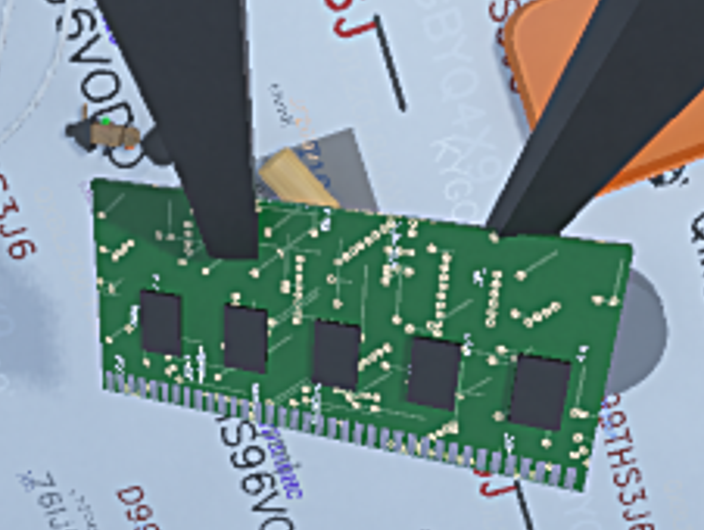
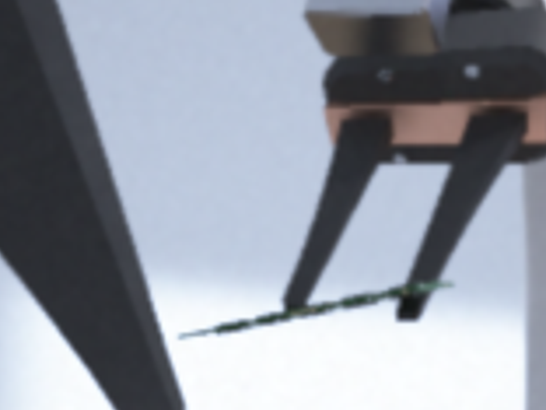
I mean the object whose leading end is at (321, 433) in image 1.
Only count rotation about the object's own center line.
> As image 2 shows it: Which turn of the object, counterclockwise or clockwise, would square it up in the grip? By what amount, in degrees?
clockwise, 14°

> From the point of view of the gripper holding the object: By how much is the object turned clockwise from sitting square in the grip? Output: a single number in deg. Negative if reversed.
14
